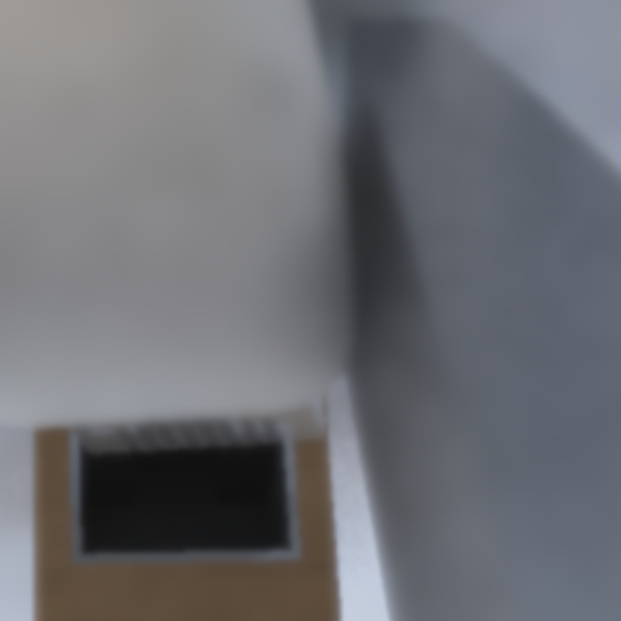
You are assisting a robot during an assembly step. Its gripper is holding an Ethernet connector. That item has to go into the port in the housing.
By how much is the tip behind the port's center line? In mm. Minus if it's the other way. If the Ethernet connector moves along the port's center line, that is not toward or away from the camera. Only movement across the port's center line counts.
+0.8
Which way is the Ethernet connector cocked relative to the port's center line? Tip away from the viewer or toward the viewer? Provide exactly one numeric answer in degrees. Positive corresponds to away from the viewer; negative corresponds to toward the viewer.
+3
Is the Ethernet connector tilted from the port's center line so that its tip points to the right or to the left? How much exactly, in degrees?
Right, 11°
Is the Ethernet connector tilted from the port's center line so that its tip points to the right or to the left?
Right
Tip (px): [204, 381]
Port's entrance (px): [183, 492]
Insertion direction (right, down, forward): [0.00, 0.51, 0.86]
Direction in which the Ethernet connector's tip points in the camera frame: [0.19, 0.49, 0.85]
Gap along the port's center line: 16.5 mm
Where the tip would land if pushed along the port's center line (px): [192, 478]
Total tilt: 11°
